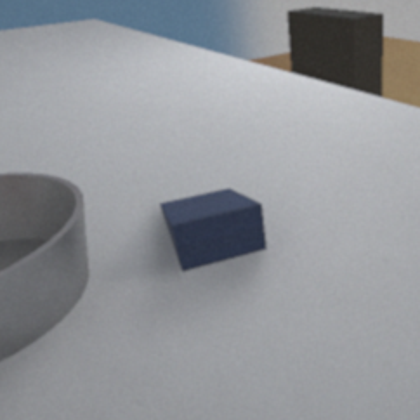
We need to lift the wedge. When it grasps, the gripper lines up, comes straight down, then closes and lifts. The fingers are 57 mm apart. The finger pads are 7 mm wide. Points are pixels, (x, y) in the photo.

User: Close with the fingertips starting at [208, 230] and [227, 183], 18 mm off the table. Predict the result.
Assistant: A finger hits the wedge on the way in.
